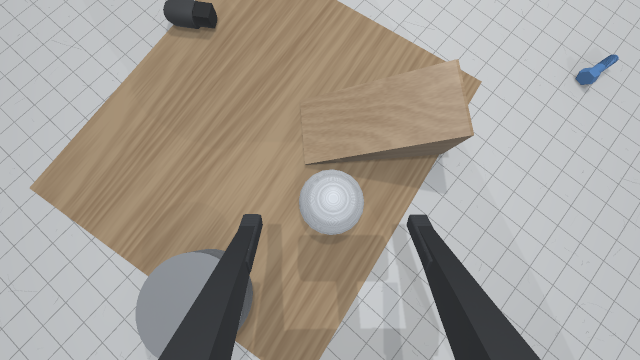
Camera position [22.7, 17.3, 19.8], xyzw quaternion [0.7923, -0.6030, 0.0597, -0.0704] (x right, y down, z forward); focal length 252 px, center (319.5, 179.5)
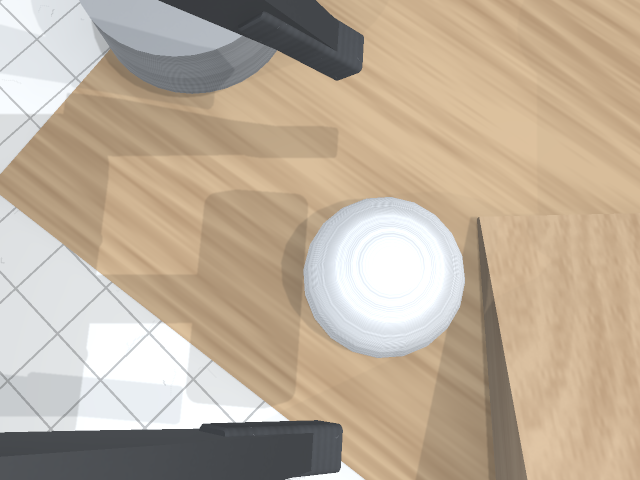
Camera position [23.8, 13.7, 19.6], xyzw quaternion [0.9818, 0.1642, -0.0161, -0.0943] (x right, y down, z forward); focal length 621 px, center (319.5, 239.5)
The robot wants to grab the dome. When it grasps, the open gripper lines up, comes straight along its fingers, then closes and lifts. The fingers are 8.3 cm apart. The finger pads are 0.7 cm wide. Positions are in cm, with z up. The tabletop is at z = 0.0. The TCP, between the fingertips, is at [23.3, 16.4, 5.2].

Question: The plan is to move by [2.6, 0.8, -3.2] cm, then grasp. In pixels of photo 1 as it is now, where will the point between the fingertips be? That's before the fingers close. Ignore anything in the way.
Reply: [331, 182]

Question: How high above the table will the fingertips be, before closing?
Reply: 2.0 cm

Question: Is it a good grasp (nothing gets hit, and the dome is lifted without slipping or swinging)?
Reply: No
